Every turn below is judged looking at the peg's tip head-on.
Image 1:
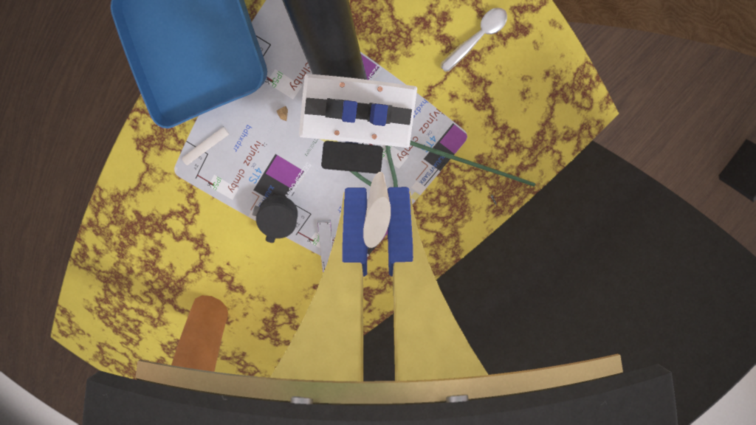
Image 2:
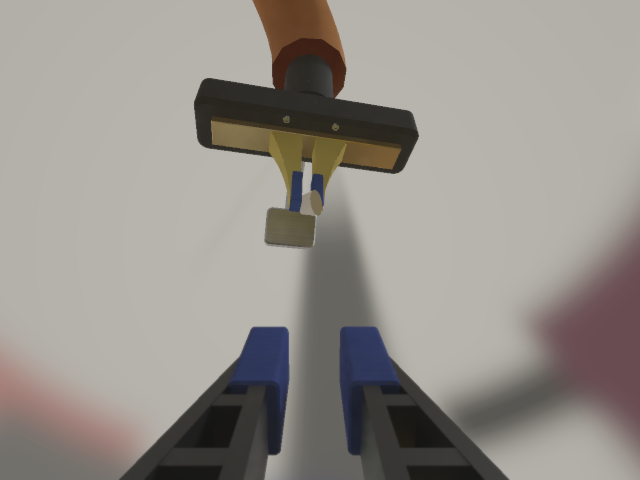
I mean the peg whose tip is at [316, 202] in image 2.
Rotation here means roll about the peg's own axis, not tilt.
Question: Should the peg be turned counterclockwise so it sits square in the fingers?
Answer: no

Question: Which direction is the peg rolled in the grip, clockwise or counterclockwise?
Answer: counterclockwise
